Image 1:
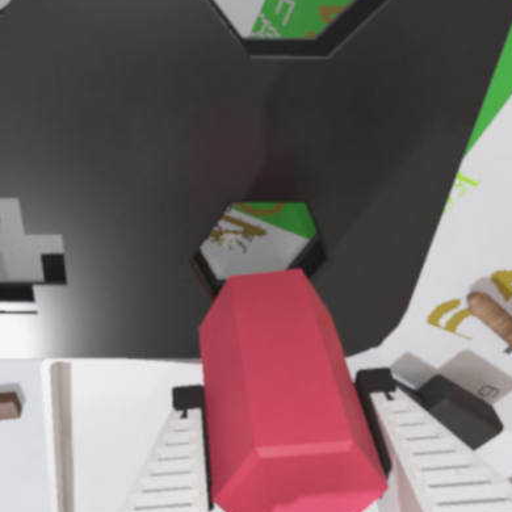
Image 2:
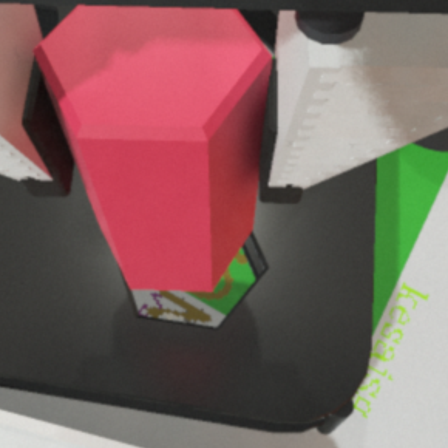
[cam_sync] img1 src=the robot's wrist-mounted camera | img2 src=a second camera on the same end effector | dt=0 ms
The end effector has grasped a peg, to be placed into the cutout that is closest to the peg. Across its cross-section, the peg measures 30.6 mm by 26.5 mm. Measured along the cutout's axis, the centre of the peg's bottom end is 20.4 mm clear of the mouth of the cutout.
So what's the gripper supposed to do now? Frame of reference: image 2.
Twist the peg 7 degrees clockwise, as seen from its tail end. Move the peg 2.1 mm right and 2.5 mm away from the camera. Then slide it straight in.
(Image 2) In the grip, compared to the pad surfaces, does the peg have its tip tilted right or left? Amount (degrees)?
0 degrees
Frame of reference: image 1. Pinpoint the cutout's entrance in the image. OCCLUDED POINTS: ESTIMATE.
[260, 261]
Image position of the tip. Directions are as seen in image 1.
[263, 319]
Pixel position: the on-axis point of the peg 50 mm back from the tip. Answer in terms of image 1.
[297, 485]
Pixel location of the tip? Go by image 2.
[176, 229]
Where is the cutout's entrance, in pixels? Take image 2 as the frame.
[189, 256]
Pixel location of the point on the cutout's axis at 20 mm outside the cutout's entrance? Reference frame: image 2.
[185, 217]
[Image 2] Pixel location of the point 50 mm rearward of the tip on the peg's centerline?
[153, 63]
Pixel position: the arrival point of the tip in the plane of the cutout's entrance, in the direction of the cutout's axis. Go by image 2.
[181, 267]
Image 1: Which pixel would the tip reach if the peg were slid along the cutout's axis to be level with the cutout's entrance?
[254, 272]
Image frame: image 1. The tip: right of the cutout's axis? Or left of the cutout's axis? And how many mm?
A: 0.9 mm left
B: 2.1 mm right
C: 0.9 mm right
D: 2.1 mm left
D
